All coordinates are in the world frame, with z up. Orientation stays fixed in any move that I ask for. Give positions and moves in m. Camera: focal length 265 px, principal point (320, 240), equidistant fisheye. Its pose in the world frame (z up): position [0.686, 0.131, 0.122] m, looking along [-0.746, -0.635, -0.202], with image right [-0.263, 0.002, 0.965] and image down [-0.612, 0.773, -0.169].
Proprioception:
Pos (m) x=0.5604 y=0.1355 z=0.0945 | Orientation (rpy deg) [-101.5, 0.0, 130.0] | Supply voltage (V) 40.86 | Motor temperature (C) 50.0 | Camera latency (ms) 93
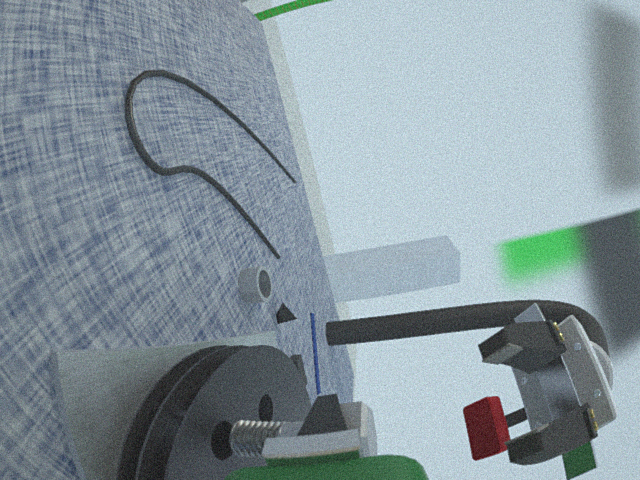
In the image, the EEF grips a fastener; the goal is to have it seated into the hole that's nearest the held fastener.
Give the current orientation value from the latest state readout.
[-101.5, 0.0, 130.0]
